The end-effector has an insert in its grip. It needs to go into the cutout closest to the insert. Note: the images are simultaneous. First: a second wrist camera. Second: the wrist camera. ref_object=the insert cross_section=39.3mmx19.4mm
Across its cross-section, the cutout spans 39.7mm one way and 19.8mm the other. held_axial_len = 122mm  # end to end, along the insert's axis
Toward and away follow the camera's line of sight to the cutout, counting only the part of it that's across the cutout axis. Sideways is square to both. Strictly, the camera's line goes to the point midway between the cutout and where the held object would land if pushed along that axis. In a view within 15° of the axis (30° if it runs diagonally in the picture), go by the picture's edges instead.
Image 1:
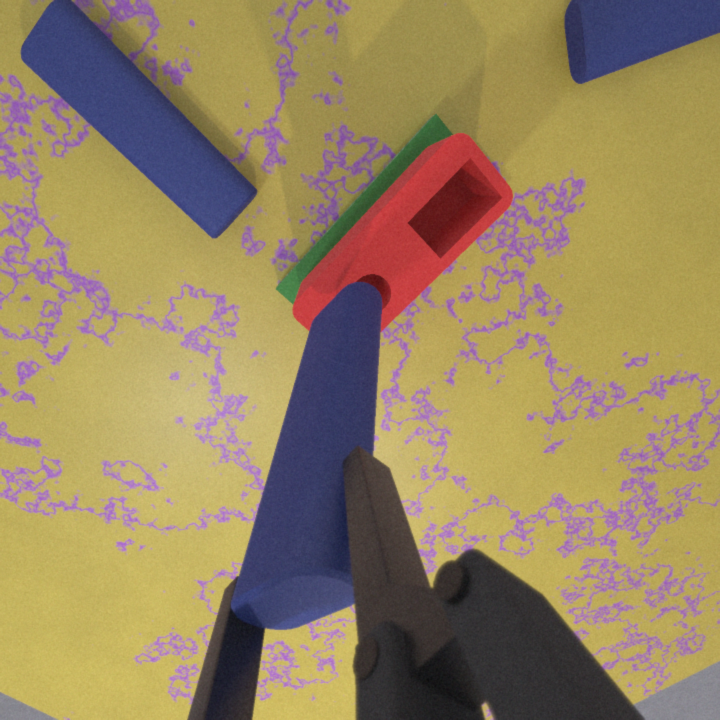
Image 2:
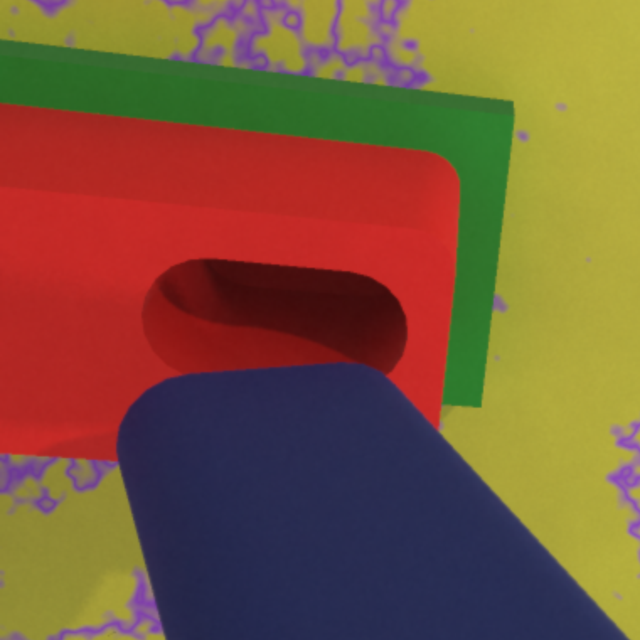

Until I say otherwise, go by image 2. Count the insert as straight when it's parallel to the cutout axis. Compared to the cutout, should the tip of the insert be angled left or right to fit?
Right.
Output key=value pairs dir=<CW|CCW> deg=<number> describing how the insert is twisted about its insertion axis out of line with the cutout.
dir=CCW deg=3.8
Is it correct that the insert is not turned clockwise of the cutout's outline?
Yes
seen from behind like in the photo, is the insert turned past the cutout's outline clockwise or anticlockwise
anticlockwise
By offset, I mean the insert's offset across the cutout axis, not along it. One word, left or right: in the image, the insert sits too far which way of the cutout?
right
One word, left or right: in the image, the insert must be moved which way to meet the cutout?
left
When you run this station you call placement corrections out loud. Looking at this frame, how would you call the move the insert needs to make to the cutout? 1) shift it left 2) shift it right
1
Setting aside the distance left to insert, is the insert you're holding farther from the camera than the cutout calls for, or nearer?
Farther
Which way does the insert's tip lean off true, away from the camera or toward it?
Away
